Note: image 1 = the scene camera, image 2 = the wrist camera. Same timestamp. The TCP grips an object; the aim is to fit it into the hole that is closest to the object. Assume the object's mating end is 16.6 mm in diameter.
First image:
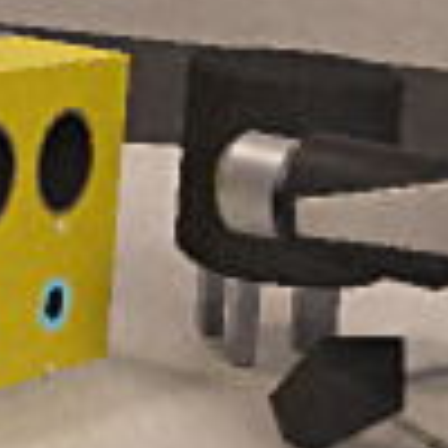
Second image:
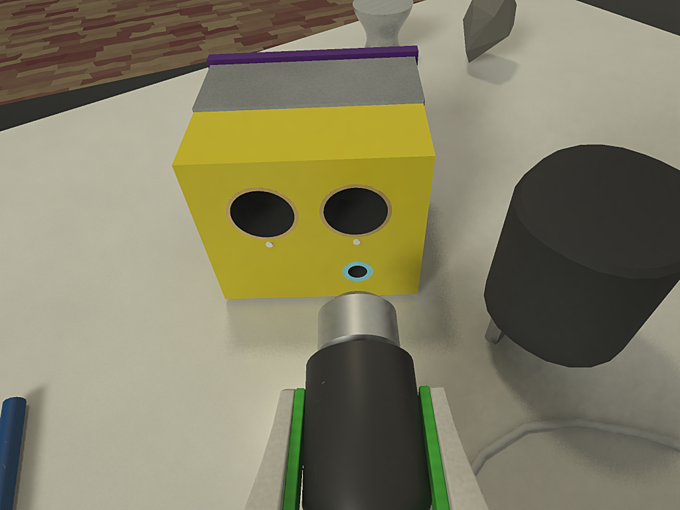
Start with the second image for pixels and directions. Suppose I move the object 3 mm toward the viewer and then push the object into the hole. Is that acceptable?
No. That move goes the wrong way. Move the object 3 mm away from the viewer. Then guide it straight in.
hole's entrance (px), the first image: (65, 161)
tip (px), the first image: (230, 178)
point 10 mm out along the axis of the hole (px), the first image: (114, 171)
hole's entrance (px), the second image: (355, 212)
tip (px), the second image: (356, 306)
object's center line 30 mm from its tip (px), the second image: (364, 453)
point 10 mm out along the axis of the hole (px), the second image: (356, 239)
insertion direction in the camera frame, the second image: [0.00, -0.74, 0.67]
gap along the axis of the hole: 32 mm
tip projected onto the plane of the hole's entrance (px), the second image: (354, 205)
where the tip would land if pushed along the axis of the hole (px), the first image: (65, 147)
